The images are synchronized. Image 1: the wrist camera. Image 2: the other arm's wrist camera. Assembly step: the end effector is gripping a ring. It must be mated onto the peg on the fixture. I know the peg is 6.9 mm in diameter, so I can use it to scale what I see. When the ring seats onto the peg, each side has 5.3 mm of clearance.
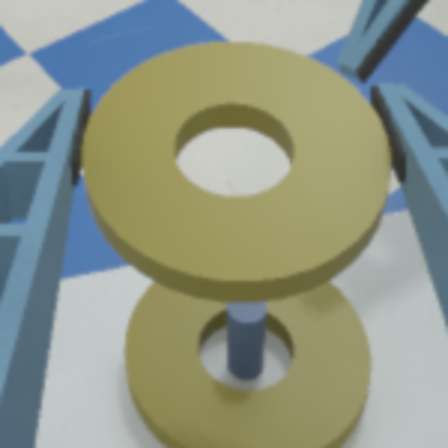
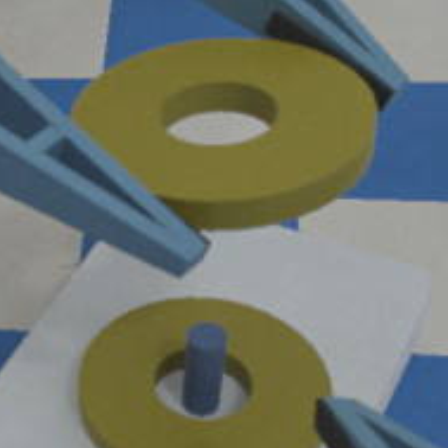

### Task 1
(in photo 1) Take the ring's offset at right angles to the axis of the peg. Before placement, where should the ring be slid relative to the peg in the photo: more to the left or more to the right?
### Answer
It should be slid more to the right.

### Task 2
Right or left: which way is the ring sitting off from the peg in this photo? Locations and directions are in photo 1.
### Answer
left

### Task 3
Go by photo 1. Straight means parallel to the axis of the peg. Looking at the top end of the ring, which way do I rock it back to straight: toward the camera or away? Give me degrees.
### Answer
Away from the camera, 4°

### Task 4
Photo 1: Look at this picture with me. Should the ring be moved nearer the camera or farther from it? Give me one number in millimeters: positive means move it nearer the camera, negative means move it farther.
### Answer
-3.9 mm

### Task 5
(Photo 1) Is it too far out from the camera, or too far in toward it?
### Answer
Too far in toward the camera, 3.9 mm.

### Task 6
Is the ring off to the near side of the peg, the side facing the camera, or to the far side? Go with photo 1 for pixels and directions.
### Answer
near
